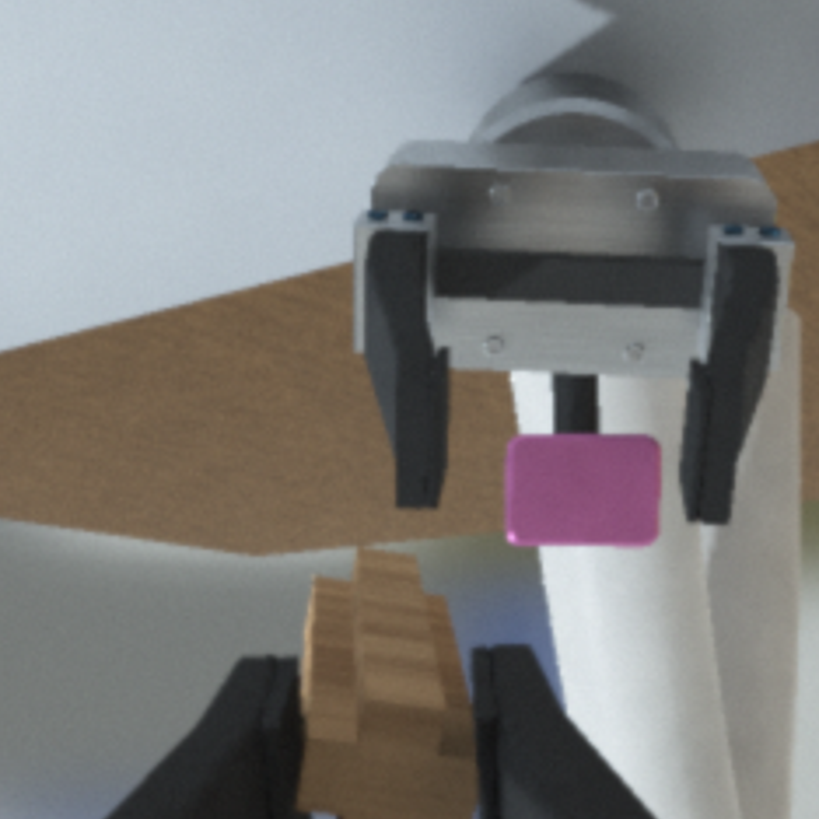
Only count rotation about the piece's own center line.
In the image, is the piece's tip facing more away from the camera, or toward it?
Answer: away
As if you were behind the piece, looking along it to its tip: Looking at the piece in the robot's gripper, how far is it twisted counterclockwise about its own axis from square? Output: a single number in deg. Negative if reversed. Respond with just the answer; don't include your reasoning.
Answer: -13
